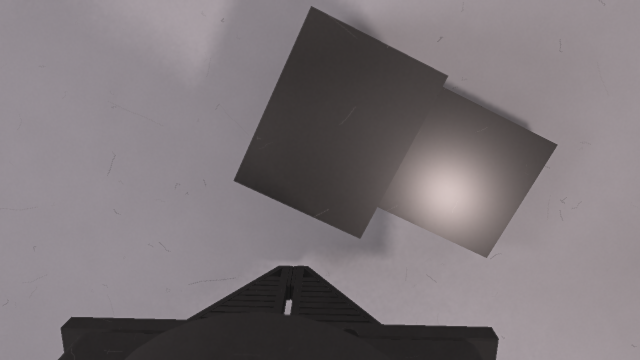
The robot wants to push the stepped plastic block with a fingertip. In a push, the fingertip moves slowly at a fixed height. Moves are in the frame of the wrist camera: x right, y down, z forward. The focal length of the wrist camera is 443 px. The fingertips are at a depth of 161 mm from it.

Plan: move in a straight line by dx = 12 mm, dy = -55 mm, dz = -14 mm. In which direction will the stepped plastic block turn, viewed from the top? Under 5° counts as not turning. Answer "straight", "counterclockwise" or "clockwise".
clockwise
